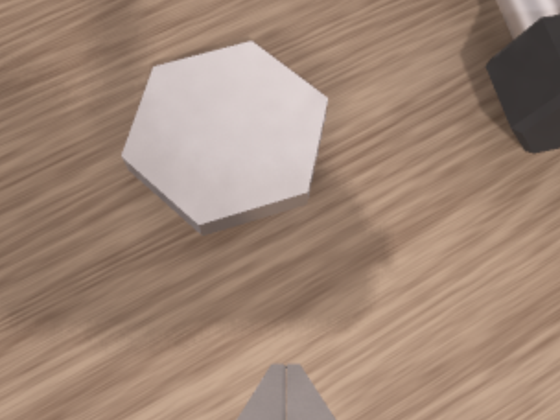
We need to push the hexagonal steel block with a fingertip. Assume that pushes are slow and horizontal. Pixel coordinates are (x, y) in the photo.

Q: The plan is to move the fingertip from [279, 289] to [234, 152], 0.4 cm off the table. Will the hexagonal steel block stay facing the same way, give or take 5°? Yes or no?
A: Yes
